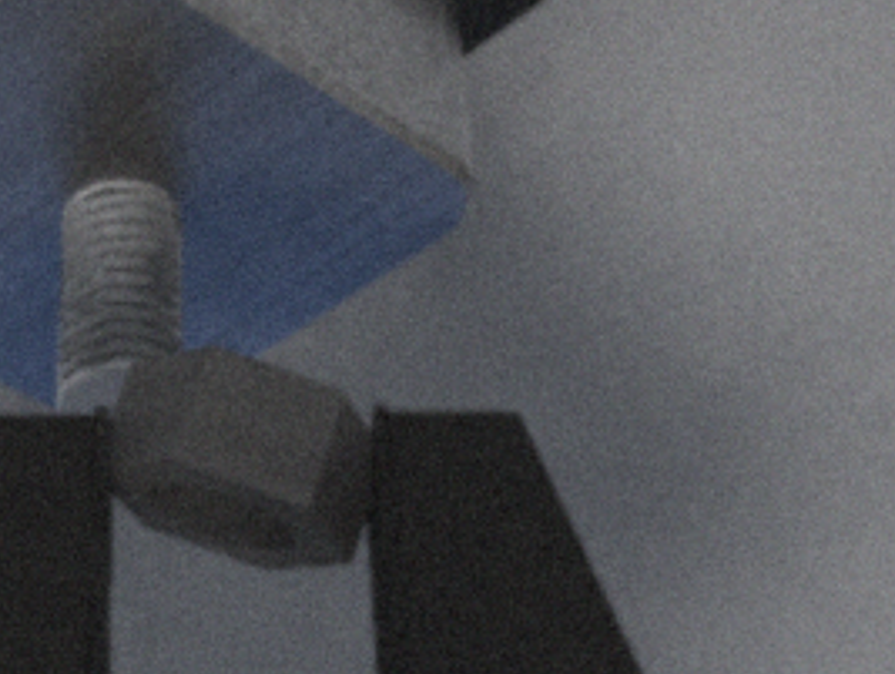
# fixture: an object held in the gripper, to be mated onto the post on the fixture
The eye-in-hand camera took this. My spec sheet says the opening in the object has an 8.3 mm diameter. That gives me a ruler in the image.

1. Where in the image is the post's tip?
[119, 406]
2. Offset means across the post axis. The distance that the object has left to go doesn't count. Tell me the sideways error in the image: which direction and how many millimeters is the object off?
Right, 8.1 mm
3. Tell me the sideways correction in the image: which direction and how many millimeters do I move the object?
Left, 8.1 mm
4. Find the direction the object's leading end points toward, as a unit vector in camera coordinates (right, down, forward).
[0.32, -0.88, 0.36]
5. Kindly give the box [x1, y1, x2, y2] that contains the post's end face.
[57, 370, 182, 441]
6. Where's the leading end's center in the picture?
[260, 405]
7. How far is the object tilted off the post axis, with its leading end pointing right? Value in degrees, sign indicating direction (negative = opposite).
+19
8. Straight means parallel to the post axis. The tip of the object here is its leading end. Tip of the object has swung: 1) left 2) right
2
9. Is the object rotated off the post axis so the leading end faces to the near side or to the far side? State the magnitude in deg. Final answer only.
13° to the near side
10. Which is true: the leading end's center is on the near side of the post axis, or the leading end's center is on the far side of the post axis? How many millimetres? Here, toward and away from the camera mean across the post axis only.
10.7 mm to the near side
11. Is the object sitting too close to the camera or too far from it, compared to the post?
Too close
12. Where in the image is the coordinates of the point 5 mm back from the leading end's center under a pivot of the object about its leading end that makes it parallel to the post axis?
[262, 482]
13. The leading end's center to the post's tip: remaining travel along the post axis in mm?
7.3 mm
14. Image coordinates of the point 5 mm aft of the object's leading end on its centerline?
[232, 487]
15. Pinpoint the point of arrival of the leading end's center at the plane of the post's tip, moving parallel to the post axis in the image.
[256, 298]
